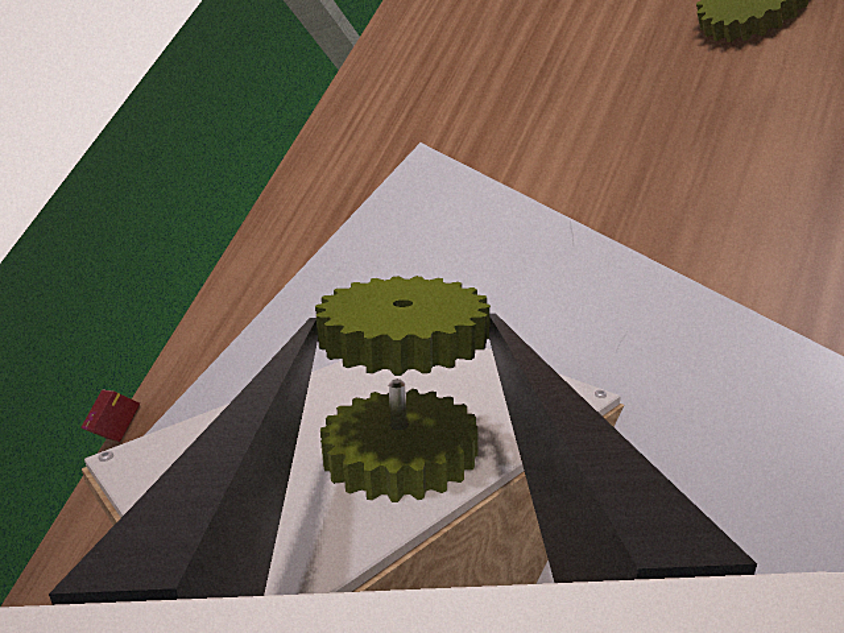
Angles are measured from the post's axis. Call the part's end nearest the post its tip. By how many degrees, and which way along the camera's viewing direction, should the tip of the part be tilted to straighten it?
2° toward the camera
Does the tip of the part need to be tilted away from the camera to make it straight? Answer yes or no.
no
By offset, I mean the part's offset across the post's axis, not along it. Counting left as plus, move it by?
3 mm
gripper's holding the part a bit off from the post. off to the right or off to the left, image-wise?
to the right
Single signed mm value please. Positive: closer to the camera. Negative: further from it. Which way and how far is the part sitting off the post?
3
